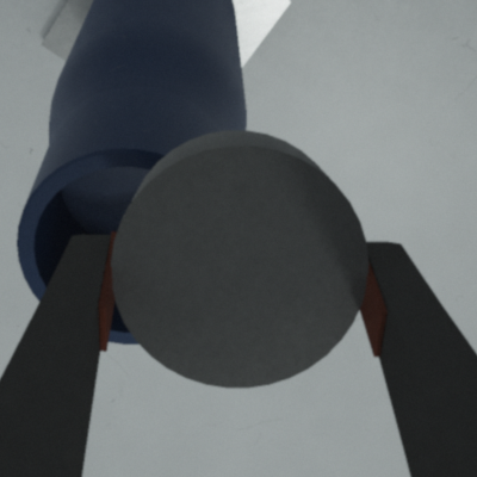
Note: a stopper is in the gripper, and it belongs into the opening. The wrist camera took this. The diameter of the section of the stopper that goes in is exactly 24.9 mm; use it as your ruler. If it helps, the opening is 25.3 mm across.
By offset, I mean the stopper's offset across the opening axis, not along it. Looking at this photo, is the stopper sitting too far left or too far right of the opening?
It's sitting too far right.
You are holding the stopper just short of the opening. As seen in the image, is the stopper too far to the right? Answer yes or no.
Yes
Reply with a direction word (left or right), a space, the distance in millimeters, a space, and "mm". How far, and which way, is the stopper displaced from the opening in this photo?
right 13.0 mm
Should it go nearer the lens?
No
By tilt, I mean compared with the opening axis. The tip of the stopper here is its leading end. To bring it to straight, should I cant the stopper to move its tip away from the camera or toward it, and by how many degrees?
Tip toward the camera, 10°
